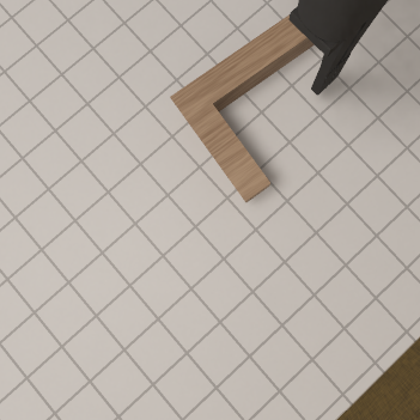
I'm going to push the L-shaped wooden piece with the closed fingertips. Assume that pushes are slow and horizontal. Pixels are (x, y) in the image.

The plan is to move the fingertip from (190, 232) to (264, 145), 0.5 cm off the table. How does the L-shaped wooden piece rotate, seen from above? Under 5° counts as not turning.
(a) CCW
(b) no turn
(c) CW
a
